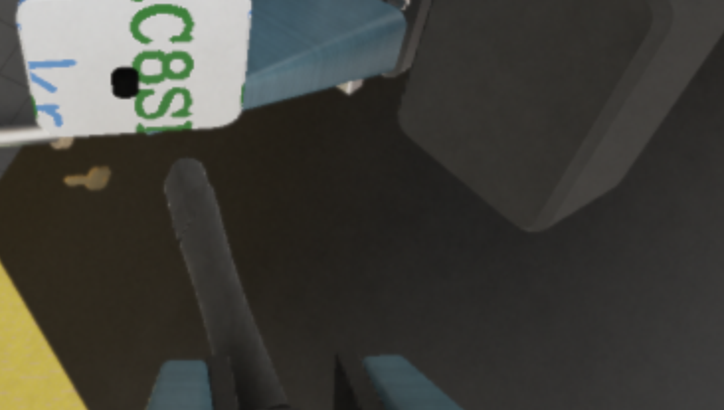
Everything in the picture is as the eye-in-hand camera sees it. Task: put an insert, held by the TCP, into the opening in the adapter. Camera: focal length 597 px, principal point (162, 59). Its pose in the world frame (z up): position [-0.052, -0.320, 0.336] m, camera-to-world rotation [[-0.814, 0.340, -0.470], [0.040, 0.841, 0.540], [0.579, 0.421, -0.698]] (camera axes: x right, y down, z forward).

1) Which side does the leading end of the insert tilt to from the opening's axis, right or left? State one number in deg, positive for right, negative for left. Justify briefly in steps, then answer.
Leading end at (181, 173)
20 mm back along its center line: (230, 330)
If it were straight, that would be at (203, 334)
The difference has a component of 27.4 px right
At about 10.56 px/mm, that's 27.4 / 10.56 = 2.6 mm
Its back end leans asin(2.6 / 20) = 7° that way, so its leading end points left
Final answer: -7
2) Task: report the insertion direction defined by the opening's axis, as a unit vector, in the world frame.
[-0.52, -0.09, -0.85]
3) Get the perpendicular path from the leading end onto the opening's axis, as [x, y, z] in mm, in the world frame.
[5.4, 2.8, -3.6]
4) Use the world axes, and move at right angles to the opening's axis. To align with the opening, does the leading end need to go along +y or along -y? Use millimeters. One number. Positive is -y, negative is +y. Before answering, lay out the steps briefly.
Move right ≈ -6.5 mm, along [-0.85, -0.02, 0.52]
Move farther from the camera ≈ 2.7 mm, along [-0.06, 1.00, -0.07]
y: -6.5 × -0.02 + 2.7 × 1.0 = 2.8 mm
Final answer: -2.8
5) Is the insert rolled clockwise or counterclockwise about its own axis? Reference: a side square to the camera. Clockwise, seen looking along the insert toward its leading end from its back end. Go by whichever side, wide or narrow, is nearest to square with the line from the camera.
clockwise
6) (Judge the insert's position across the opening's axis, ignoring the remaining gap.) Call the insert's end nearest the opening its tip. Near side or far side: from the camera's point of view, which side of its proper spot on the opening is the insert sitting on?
Near side
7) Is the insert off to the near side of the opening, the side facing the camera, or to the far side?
near
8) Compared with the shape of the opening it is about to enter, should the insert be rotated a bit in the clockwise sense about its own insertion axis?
No
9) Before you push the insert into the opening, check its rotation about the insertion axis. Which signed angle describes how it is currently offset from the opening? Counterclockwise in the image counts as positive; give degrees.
-21°
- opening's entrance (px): (125, 83)
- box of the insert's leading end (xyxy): [165, 157, 198, 187]
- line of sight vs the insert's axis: 50°
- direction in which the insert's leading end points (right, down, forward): [-0.20, -0.60, 0.77]
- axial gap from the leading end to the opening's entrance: 20.9 mm
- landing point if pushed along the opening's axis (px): (167, 65)
